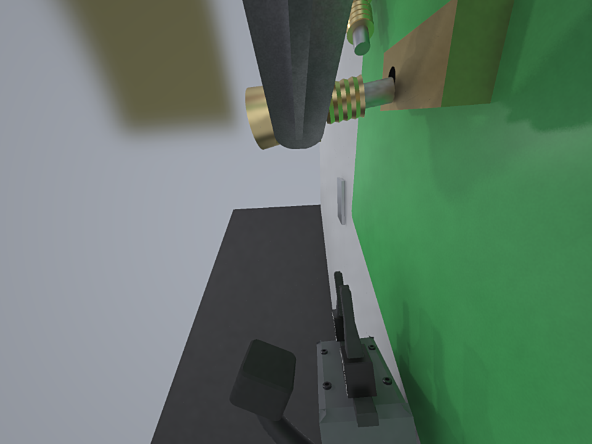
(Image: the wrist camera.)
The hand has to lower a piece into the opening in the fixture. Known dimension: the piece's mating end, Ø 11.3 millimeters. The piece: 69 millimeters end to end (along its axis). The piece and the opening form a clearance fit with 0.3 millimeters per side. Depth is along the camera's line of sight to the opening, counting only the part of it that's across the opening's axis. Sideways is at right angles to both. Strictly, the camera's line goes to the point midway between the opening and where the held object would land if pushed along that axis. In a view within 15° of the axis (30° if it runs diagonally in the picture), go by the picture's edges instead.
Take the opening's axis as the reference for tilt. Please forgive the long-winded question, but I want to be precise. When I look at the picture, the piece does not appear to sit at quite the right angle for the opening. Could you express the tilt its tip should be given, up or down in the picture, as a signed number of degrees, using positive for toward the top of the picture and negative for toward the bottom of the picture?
-8°

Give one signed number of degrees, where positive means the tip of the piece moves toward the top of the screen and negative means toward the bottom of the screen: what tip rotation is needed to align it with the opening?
-8

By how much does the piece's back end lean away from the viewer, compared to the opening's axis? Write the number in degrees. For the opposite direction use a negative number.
4

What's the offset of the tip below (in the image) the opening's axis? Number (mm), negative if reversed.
4.2

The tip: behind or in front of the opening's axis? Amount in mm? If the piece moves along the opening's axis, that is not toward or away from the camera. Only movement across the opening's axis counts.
5.4 mm in front

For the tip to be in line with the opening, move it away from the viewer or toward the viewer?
away

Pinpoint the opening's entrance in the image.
(391, 80)

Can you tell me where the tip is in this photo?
(391, 90)

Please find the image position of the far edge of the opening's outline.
(387, 80)

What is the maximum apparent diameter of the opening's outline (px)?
28

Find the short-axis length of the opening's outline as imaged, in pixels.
8

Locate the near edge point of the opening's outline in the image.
(395, 79)

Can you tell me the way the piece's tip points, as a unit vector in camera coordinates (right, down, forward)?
[0.97, -0.13, -0.18]

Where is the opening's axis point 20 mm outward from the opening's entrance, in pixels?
(350, 83)

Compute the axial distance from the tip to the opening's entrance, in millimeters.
1.0

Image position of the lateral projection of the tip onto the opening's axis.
(389, 80)

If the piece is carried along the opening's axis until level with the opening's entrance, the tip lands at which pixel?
(393, 89)
